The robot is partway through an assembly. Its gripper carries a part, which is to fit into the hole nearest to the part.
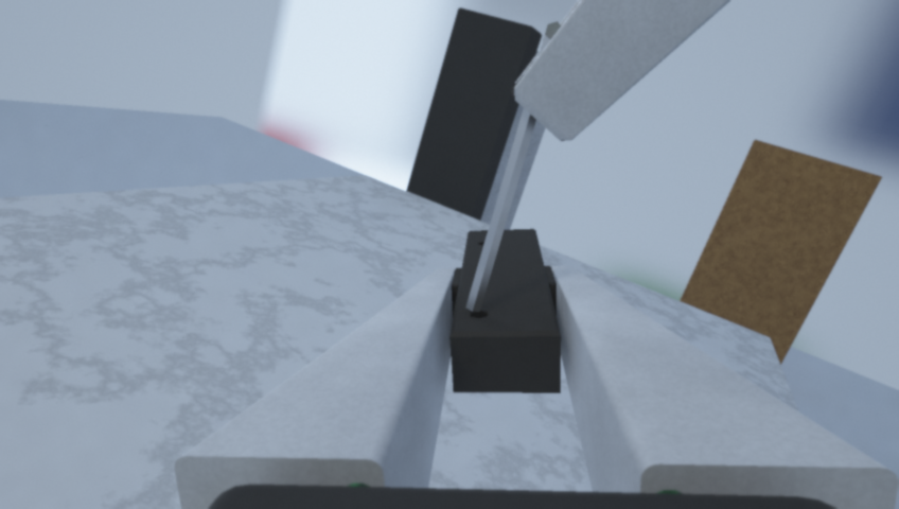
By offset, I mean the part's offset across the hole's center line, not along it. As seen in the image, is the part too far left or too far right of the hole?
Too far left
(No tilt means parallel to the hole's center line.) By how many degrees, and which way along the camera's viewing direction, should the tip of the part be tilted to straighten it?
3° away from the camera
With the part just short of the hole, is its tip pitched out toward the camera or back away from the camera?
Out toward the camera
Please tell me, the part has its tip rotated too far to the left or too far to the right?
Too far to the left.
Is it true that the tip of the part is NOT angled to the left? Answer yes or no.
no
